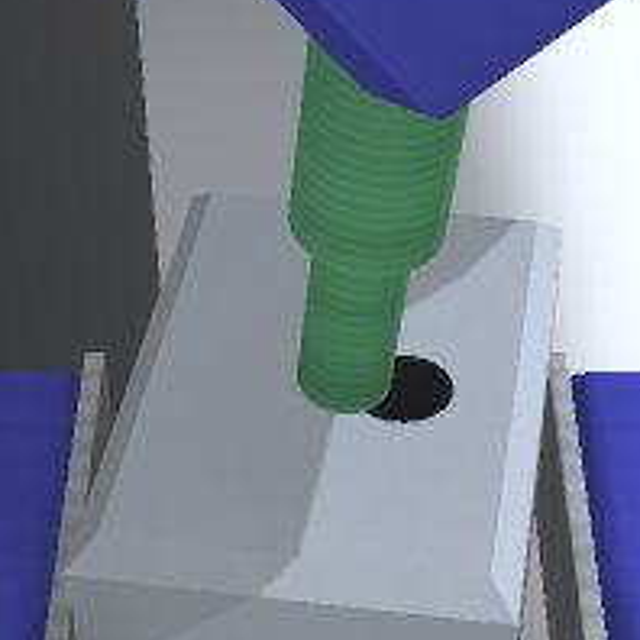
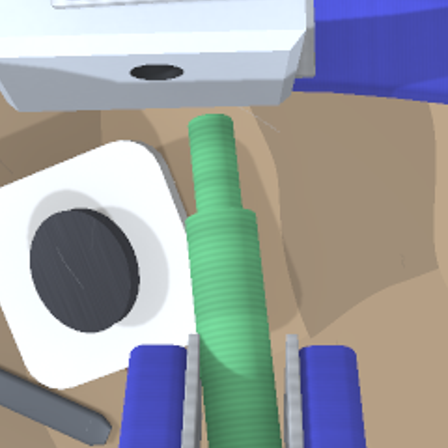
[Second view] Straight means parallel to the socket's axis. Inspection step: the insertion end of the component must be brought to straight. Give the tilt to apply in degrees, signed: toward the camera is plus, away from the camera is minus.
7°
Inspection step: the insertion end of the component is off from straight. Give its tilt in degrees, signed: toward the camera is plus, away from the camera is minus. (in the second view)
-7°
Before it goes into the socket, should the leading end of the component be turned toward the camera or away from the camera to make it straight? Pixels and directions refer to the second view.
toward
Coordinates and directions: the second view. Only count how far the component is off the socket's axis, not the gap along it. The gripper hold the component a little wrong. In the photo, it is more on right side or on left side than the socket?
Right side
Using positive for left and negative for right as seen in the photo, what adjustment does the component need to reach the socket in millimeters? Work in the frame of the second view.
+5.4 mm
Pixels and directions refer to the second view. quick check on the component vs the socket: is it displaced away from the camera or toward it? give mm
away from the camera, 2.4 mm
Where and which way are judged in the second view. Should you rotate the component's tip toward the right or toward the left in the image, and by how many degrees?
Toward the right, 4°
